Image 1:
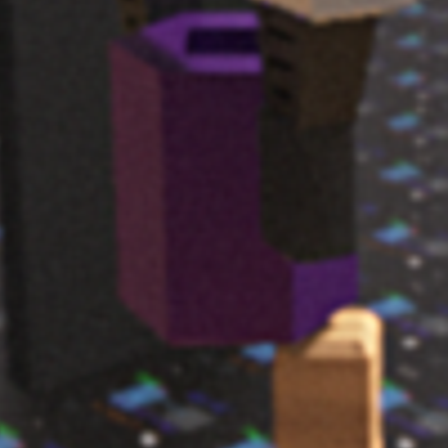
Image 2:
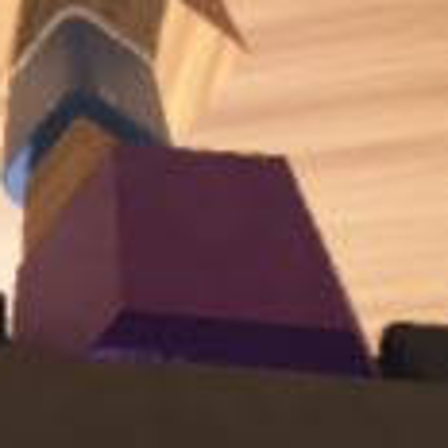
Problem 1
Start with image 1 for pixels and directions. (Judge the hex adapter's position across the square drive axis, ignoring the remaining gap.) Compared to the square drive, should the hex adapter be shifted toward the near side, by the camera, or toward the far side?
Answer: Toward the near side, 1.2 mm.

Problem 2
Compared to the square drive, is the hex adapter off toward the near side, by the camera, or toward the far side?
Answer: Toward the far side, 1.2 mm.

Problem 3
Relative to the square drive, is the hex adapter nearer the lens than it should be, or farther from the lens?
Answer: Farther

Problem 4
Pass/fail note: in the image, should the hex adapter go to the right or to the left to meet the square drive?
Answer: To the right

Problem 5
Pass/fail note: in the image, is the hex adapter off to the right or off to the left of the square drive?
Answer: Off to the left

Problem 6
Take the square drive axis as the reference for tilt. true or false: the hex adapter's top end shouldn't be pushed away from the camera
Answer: false

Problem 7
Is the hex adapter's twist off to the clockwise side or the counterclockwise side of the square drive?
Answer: counterclockwise
